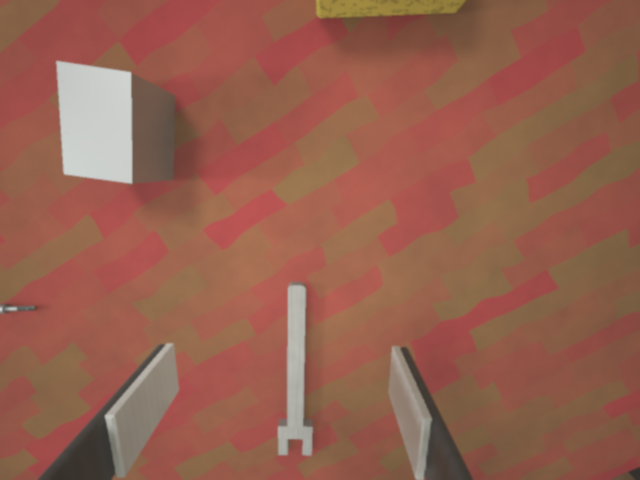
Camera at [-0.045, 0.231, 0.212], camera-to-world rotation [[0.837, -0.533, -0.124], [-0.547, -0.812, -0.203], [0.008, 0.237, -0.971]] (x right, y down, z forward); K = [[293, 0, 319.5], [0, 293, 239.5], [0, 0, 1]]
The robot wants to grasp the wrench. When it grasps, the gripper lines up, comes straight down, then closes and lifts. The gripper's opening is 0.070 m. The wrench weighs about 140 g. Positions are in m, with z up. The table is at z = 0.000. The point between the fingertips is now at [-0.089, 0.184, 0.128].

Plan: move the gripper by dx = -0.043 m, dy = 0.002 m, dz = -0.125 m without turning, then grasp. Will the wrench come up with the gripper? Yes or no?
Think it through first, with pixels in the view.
Open fingertips: [208, 283] and [300, 285]
Their height above the table: 0.003 m
Way in: a finger hits the wrench at [301, 285].
Answer: No
